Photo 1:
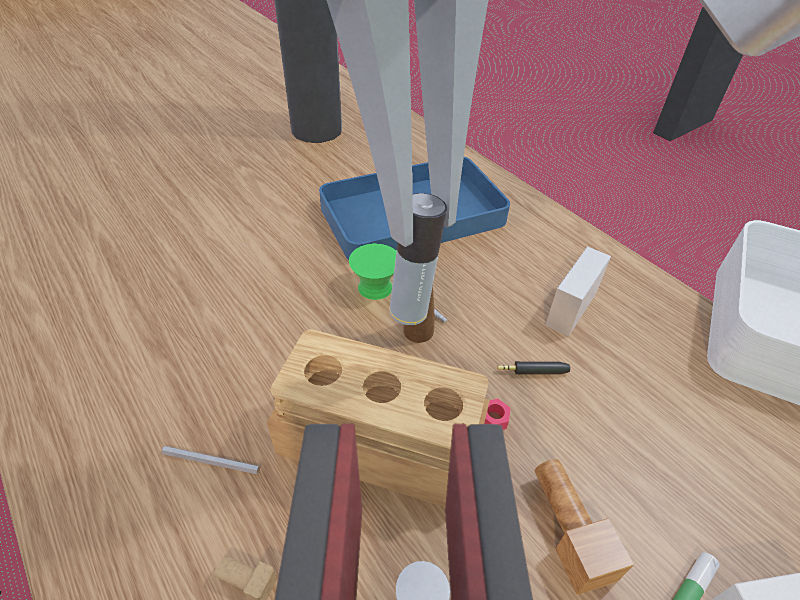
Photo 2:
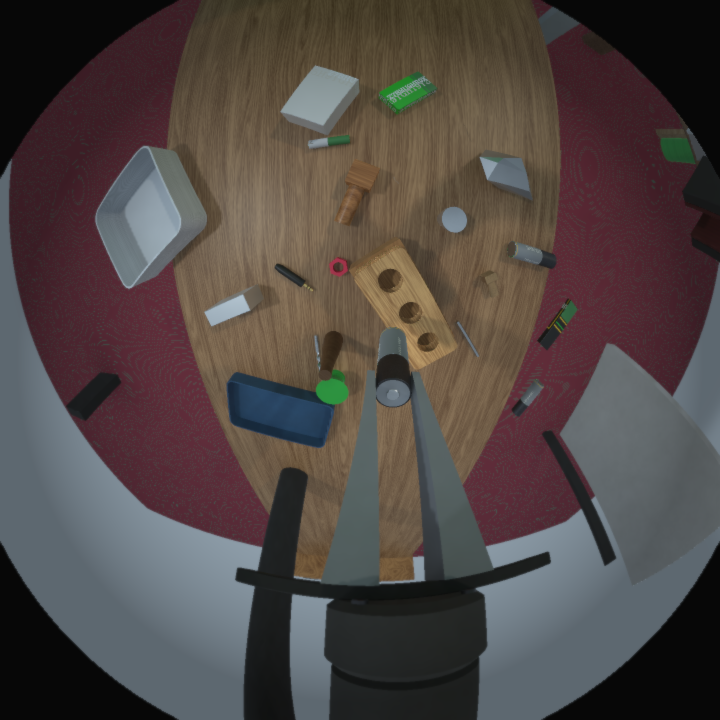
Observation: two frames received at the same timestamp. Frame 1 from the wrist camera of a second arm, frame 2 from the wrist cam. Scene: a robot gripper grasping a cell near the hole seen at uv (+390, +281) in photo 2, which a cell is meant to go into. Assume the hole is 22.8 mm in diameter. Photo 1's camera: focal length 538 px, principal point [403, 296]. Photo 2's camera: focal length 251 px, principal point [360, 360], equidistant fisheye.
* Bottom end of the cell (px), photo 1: [408, 312]
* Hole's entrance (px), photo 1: [443, 402]
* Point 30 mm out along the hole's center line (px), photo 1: [448, 371]
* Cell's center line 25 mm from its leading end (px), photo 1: [413, 277]
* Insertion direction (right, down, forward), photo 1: [-0.03, 0.70, 0.71]
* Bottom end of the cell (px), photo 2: [392, 338]
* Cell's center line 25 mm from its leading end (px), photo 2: [393, 354]
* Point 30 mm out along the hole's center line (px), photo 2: [394, 289]
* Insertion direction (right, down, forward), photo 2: [0.02, -0.52, 0.86]
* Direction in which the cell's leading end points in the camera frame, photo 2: [0.11, -0.51, 0.85]
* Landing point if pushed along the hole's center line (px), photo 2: [388, 317]
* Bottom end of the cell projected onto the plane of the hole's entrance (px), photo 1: [405, 362]

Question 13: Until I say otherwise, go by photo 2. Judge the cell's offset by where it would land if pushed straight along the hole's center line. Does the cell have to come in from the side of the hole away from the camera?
Yes

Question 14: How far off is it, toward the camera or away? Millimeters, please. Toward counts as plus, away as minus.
-33.9 mm

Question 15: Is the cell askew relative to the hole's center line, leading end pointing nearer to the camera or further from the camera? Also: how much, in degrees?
2° further

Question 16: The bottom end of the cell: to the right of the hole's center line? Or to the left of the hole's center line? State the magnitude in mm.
11.6 mm left

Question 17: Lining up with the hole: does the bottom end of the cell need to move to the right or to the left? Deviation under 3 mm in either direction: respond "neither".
Right

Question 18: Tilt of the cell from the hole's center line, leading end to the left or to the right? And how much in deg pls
5° right

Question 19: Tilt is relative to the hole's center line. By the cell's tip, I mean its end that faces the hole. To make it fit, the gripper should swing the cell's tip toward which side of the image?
Left

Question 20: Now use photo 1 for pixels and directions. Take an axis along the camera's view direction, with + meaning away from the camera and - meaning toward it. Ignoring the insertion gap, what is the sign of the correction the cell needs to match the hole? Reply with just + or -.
-

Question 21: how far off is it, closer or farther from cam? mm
farther, 25.9 mm

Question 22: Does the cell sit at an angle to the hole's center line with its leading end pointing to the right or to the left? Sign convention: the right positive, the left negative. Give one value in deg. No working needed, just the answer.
-4

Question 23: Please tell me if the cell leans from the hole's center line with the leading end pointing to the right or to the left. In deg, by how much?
4° left
